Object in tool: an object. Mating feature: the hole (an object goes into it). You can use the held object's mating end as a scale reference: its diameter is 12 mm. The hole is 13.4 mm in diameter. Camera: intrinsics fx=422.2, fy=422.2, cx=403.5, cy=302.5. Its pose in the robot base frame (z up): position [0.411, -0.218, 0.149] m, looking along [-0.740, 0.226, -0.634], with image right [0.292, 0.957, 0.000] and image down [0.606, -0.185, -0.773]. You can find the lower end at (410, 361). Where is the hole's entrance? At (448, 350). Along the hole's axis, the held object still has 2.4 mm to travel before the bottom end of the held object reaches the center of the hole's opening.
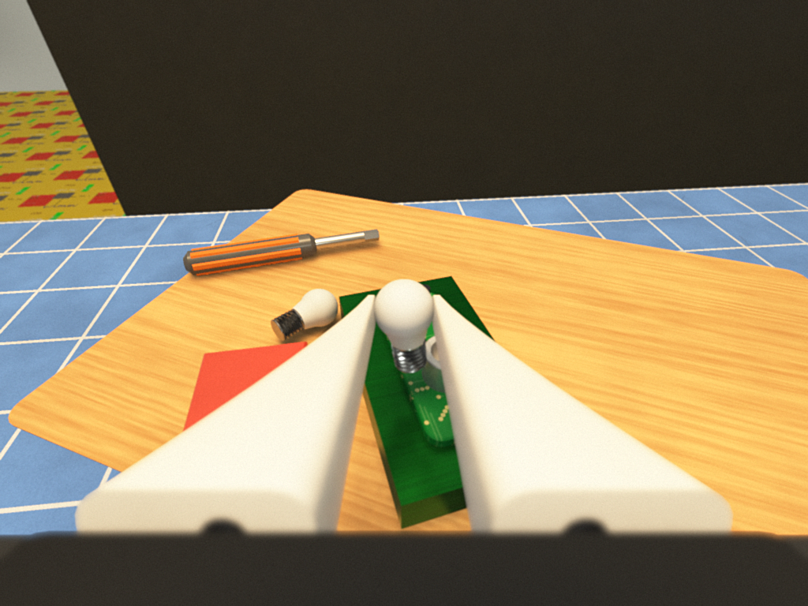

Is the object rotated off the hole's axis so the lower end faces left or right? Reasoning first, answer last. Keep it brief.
Lower end at (410, 361)
30 mm back along its center line: (402, 296)
If it were straight, that would be at (411, 296)
The difference has a component of 9.5 px left
At about 3.18 px/mm, that's 9.5 / 3.18 = 3.0 mm
Its top leans asin(3.0 / 30) = 6° that way, so its lower end points right
Answer: Right
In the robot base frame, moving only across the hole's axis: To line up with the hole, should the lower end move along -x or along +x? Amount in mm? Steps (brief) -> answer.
Move right ≈ 13.5 mm, along [0.38, 0.93, 0.00]
Move to the far side ≈ 9.0 mm, along [-0.93, 0.38, 0.00]
x: 13.5 × 0.38 + 9.0 × -0.93 = -3.2 mm
Answer: 3.2 mm -x
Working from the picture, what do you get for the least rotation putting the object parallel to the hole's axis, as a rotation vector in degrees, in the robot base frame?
[-6, 2, 0]
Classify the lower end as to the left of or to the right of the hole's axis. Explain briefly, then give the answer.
Lower end at (410, 361), hole at (448, 350)
Gap along the axis ≈ 2.4 mm
Pushed straight in, it lands at (410, 366)
Its miss has a component of 36.7 px left
Scale that way ≈ 2.71 px/mm
Offset = 36.7 / 2.71 = 13.5 mm
Answer: Left
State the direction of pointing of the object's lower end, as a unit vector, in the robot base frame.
[0.03, 0.10, -0.99]
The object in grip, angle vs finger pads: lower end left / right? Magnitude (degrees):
6° right
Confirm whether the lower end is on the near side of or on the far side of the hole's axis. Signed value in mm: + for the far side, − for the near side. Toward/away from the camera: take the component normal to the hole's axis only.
-9.0
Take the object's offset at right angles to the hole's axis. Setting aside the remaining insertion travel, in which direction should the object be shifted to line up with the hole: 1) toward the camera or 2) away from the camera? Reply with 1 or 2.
2
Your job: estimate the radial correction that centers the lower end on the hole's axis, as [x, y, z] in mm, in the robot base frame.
[-3.2, 15.9, 0.0]
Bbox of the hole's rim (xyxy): [430, 338, 466, 363]
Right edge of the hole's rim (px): (466, 351)
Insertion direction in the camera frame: [0.00, 0.77, 0.63]
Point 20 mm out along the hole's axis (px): (452, 310)
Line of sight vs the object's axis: 43°
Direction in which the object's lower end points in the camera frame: [0.10, 0.77, 0.63]
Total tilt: 6°
